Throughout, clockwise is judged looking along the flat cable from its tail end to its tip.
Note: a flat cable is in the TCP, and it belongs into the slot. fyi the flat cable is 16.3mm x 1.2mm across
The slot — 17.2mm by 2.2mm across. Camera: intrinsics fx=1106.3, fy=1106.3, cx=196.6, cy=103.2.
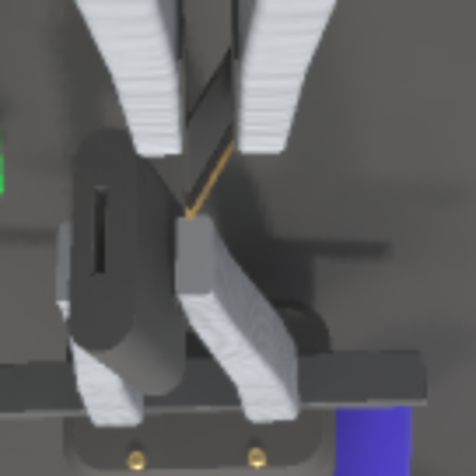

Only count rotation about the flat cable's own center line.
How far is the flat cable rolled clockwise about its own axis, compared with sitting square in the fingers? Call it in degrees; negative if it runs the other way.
28
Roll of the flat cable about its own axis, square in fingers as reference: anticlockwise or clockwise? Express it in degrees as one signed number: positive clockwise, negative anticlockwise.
28
